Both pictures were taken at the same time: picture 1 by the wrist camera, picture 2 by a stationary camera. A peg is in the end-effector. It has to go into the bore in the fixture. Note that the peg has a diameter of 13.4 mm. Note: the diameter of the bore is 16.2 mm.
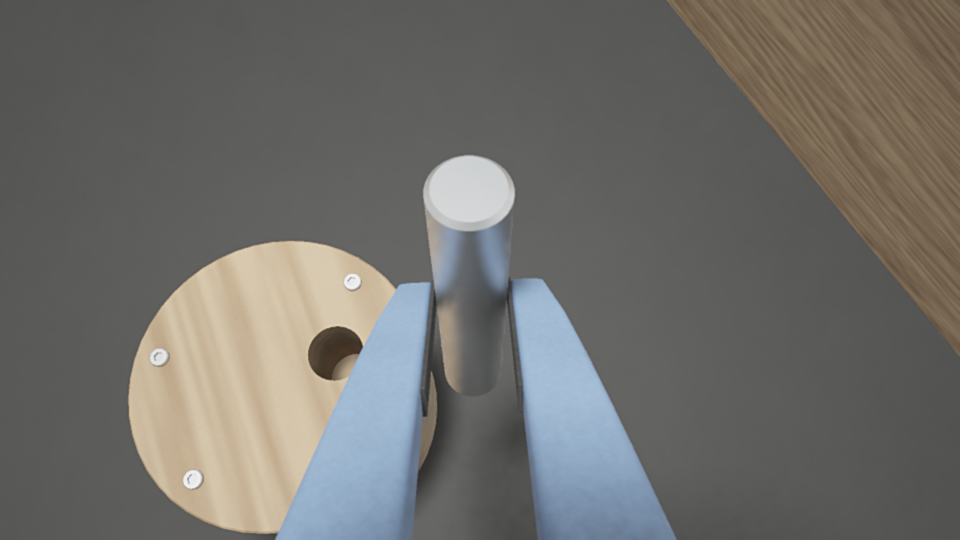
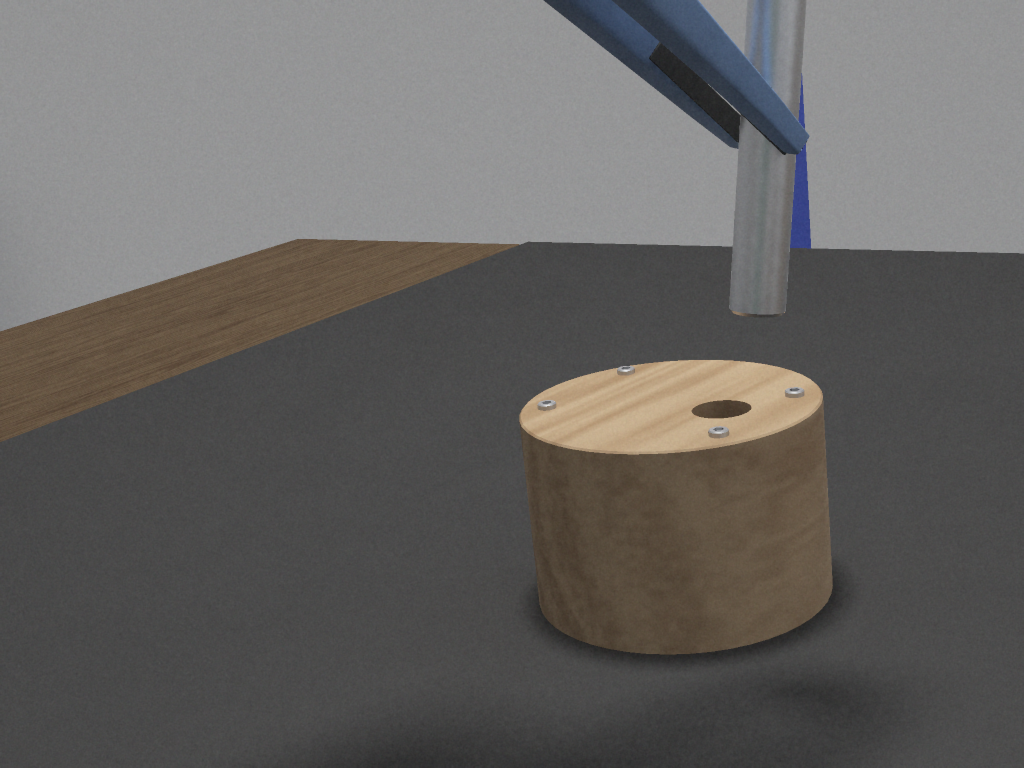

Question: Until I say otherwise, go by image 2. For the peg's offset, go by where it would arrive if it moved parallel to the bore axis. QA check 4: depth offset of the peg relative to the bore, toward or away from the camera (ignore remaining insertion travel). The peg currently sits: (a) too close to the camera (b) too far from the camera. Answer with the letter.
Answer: a
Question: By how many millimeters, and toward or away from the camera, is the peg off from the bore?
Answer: 41 mm toward the camera.
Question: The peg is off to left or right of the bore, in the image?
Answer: Right
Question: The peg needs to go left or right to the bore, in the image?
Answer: Left
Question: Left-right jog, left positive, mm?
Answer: 11 mm
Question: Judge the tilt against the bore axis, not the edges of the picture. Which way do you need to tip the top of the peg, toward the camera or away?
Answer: toward
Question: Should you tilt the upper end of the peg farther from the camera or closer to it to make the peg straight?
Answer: closer
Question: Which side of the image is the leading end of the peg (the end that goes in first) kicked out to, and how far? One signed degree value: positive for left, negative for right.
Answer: 7°
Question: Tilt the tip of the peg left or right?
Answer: Right
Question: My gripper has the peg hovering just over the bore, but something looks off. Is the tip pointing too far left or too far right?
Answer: Too far left.
